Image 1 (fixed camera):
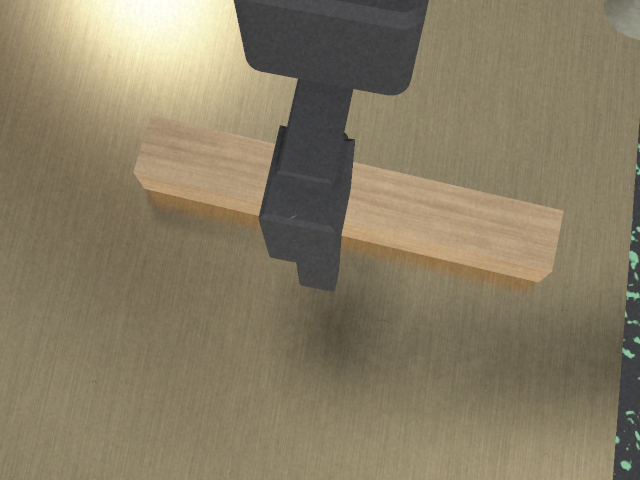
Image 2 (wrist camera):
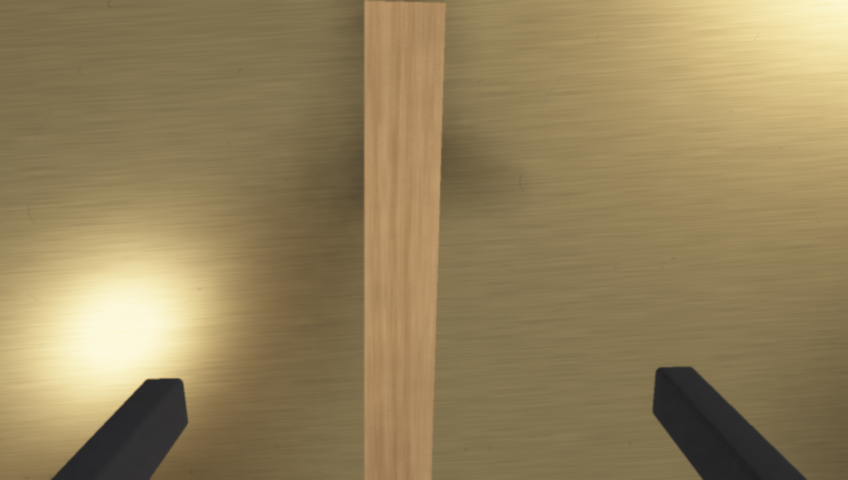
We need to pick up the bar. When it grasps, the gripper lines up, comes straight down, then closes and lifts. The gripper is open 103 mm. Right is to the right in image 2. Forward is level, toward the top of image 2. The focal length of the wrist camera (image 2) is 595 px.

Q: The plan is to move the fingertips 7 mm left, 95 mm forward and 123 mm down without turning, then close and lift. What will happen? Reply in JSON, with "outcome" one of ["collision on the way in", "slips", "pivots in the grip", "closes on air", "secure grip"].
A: {"outcome": "secure grip"}

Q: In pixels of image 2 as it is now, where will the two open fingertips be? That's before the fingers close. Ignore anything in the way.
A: (264, 17) and (531, 12)

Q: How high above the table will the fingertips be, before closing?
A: 10 mm

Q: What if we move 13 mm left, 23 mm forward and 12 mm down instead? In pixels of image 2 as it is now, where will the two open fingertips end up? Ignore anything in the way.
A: (142, 286) and (587, 277)

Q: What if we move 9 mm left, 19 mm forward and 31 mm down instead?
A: (188, 278) and (577, 270)

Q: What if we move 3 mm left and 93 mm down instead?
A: (272, 276) and (548, 270)
